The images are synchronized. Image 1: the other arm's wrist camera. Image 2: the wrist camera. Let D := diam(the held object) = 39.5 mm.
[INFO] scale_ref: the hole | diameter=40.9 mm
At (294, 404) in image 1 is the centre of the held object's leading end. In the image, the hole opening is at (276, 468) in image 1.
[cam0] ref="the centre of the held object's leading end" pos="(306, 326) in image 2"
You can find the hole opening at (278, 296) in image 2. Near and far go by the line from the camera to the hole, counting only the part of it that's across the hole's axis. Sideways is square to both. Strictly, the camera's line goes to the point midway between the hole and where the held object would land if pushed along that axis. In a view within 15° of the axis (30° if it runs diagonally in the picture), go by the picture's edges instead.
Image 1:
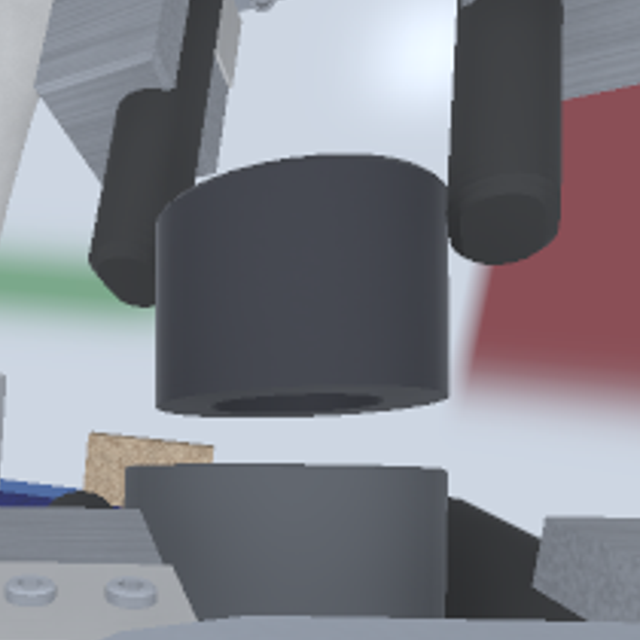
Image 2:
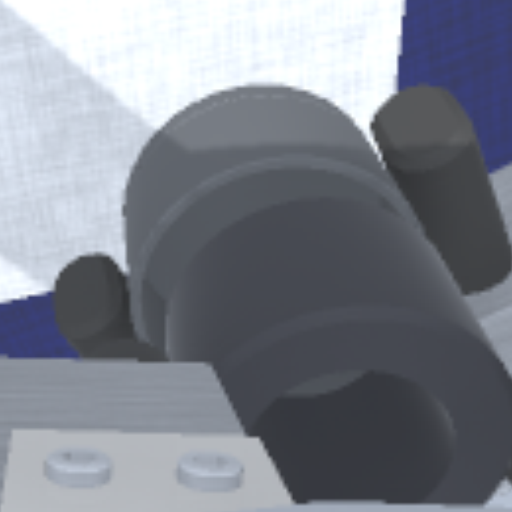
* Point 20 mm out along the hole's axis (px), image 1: (278, 331)
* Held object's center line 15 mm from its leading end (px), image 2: (326, 389)

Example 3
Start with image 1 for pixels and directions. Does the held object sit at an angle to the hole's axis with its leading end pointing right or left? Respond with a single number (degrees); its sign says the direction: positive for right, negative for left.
+1.3

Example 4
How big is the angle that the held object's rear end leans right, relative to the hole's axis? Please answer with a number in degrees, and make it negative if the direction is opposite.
-1.3
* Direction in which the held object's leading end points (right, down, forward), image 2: [0.06, -0.55, 0.83]
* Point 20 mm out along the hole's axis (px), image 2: (304, 373)
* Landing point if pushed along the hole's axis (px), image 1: (293, 468)
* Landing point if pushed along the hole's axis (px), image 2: (294, 293)

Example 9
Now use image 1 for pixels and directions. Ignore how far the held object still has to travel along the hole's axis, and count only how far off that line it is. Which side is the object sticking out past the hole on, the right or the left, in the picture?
right

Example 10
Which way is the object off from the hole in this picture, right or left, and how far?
Right, 2.3 mm
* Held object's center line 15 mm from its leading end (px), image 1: (293, 301)
